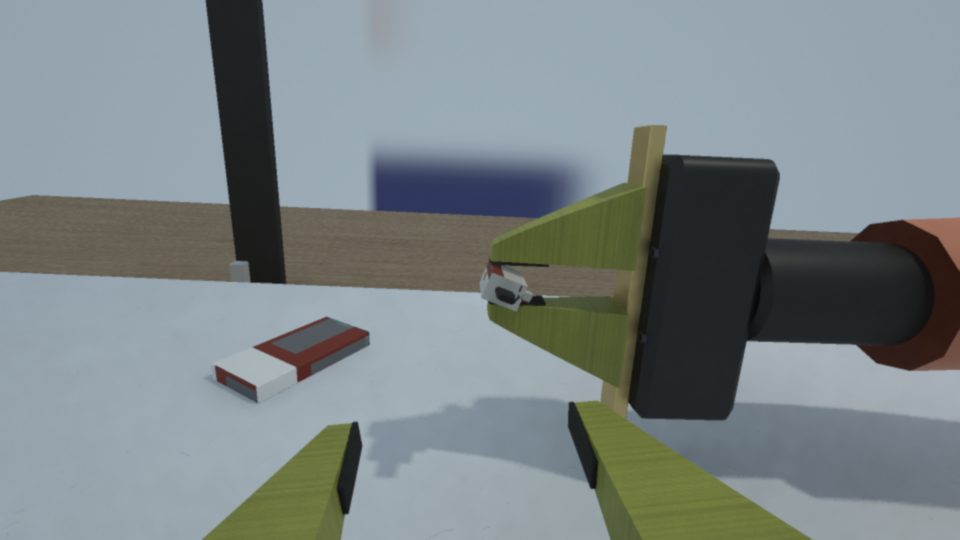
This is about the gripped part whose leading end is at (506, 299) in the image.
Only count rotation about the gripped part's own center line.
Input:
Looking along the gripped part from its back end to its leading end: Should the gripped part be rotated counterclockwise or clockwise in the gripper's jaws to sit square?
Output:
clockwise

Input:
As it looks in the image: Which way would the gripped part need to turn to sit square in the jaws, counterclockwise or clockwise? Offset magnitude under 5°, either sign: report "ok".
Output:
counterclockwise
